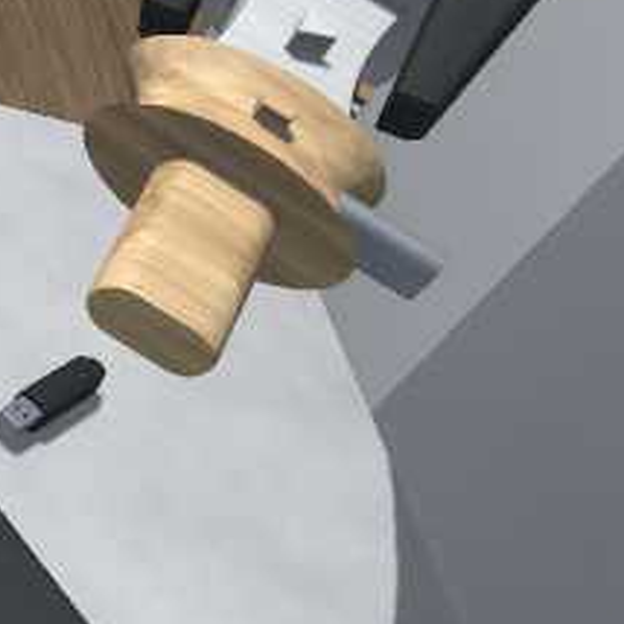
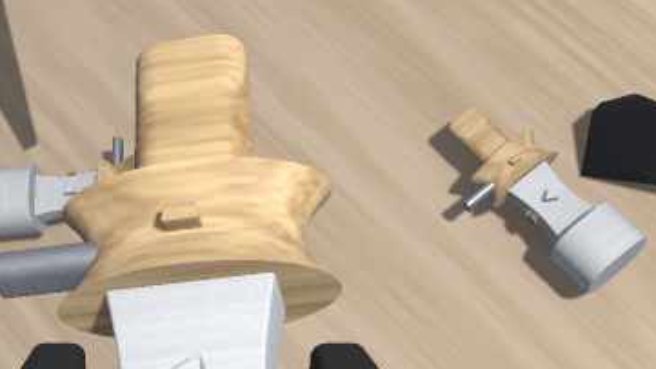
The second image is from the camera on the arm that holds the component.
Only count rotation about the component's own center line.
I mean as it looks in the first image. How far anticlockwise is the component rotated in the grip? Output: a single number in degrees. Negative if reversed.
-13

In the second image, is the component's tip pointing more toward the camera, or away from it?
away

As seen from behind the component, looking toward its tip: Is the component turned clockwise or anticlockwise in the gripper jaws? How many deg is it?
13° anticlockwise
